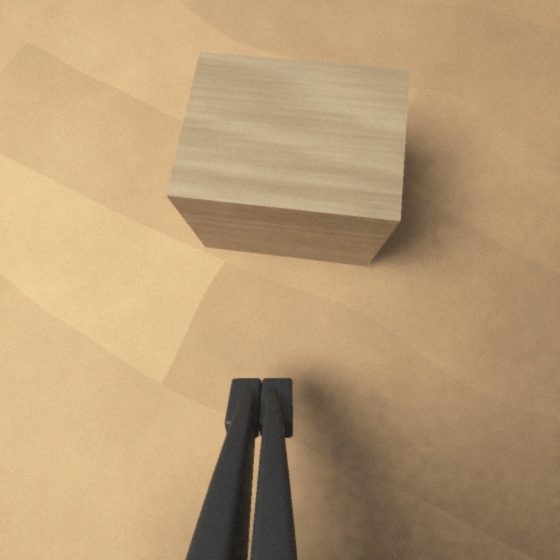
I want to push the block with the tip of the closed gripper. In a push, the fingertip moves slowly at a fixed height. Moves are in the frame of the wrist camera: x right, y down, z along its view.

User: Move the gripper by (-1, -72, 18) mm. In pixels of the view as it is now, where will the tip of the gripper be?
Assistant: (262, 172)

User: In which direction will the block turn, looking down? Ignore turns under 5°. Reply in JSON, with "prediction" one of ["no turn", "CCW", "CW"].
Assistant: {"prediction": "CW"}

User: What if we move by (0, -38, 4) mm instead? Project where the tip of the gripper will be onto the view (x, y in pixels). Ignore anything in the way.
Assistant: (263, 264)
